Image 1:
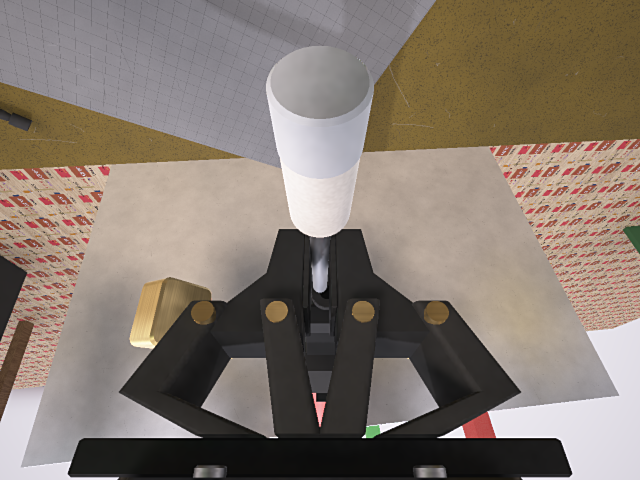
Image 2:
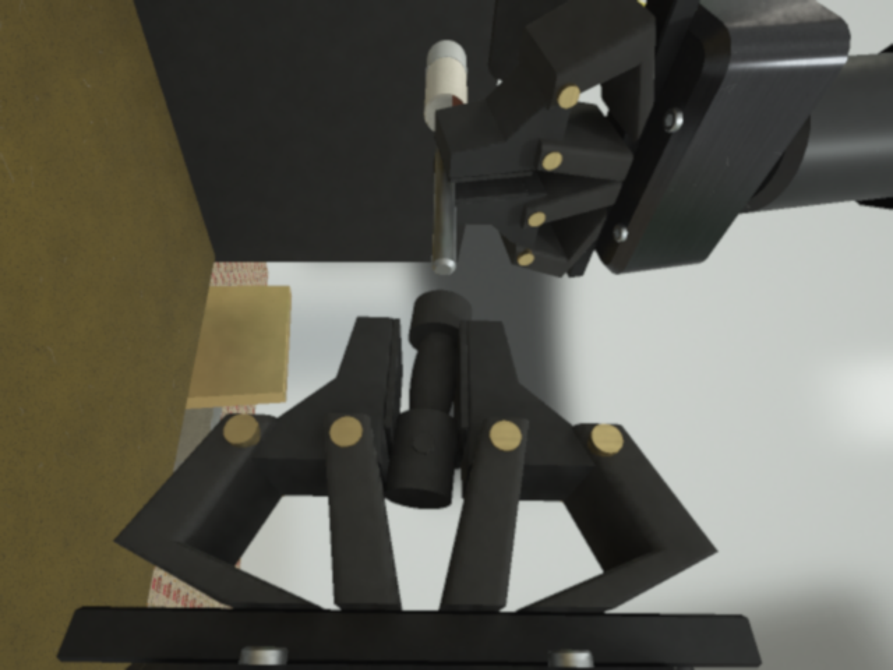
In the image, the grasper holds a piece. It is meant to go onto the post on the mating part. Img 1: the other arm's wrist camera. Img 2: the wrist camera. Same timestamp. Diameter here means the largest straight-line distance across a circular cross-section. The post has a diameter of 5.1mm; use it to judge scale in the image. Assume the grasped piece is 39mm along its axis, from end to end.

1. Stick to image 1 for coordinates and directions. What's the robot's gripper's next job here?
Swing the piece's rear end 5° toward the bottom of the picture, pivoting on its leading end. Move the piece 3 mm to the left. Then guide it straight on.
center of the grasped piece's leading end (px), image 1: x=326, y=292
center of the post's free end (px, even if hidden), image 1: x=320, y=286
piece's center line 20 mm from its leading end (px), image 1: x=325, y=298
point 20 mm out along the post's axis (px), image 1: x=320, y=298
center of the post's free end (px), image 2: x=443, y=269
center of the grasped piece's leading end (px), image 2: x=443, y=308
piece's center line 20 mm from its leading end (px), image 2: x=431, y=393
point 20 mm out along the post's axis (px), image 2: x=442, y=348
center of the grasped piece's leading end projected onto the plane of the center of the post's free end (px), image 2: x=443, y=278
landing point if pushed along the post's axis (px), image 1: x=327, y=286
